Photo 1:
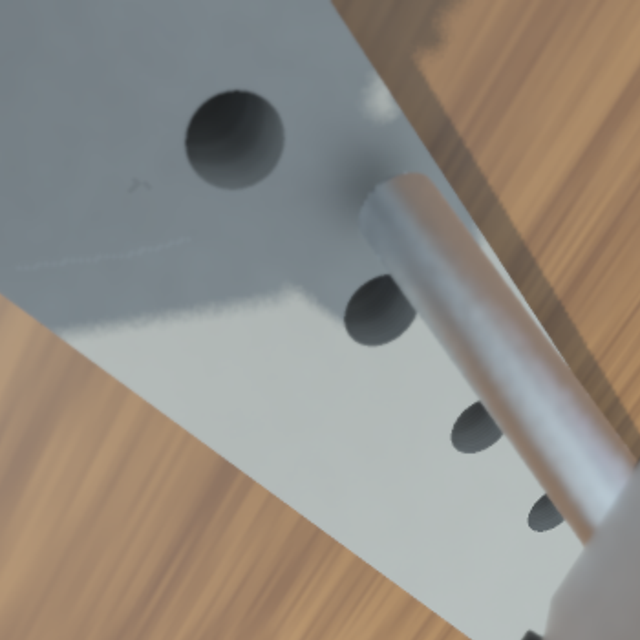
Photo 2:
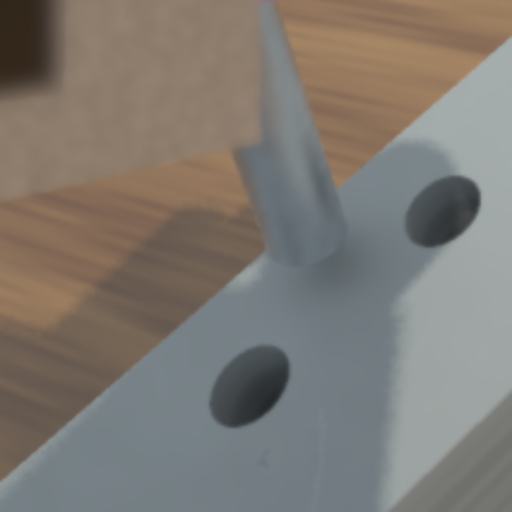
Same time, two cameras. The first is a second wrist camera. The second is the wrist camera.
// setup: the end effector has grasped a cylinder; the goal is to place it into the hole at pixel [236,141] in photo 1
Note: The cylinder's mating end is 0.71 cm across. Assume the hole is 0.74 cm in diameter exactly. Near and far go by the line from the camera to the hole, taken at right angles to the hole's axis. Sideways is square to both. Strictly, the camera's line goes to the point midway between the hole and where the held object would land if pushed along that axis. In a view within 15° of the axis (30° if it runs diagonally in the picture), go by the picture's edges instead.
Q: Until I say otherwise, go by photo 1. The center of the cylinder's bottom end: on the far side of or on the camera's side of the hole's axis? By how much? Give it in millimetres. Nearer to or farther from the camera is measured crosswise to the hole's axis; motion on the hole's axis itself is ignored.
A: far side, 11.2 mm
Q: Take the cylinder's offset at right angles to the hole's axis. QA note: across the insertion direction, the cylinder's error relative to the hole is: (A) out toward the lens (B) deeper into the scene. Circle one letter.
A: B
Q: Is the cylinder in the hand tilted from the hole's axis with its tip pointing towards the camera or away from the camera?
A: towards
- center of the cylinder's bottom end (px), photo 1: (391, 201)
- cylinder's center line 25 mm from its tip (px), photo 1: (566, 442)
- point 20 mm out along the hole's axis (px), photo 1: (366, 299)
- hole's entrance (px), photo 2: (249, 385)
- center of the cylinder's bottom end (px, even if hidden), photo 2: (308, 240)
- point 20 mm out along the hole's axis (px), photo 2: (111, 259)
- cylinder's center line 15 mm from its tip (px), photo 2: (267, 119)
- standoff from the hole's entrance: 2.1 mm
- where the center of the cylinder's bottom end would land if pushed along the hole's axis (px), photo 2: (320, 252)
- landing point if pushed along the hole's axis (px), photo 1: (379, 187)
